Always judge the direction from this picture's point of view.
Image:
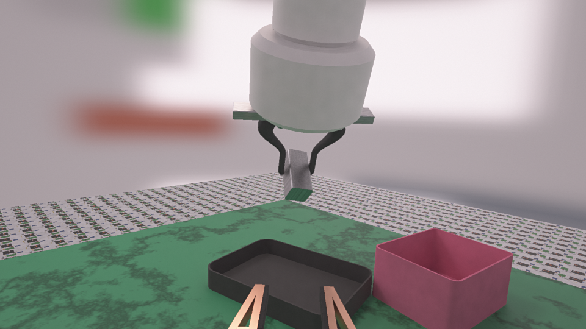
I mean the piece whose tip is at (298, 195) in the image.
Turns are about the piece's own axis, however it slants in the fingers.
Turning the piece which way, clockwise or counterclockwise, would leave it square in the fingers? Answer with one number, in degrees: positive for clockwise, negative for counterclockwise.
-14
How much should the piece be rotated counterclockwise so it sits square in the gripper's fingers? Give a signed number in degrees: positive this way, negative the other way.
14
